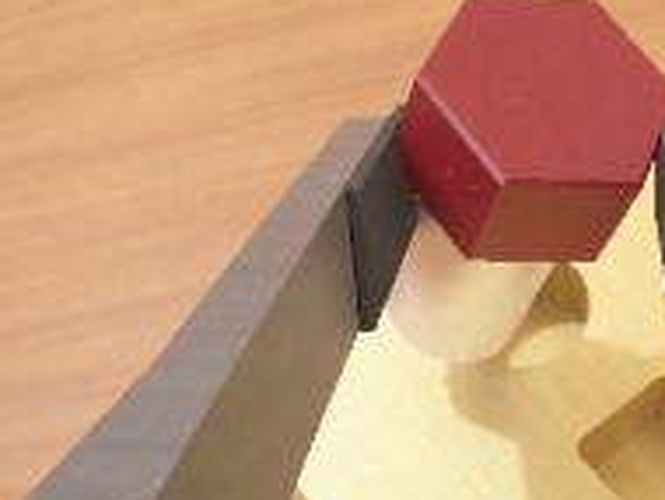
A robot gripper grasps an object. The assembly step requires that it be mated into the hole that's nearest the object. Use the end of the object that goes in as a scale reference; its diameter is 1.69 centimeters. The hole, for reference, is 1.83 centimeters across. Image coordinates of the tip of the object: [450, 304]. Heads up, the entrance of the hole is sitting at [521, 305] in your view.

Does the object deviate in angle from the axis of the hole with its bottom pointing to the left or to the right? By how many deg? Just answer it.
Left, 18.6 degrees
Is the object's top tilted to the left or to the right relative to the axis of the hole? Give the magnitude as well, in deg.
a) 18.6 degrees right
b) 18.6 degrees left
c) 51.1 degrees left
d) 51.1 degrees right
a
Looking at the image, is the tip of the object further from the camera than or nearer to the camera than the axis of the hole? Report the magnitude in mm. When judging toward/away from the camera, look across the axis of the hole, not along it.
Nearer, 3.9 mm
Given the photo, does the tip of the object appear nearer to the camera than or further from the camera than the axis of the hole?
Nearer
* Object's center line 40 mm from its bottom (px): [542, 108]
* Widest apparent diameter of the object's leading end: 119 px
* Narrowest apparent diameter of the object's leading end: 102 px
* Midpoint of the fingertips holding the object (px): [534, 161]
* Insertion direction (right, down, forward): [0.01, 0.58, 0.82]
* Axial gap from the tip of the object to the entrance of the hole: 10.2 mm
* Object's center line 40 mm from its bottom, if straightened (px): [403, 96]
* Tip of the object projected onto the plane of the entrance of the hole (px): [459, 342]
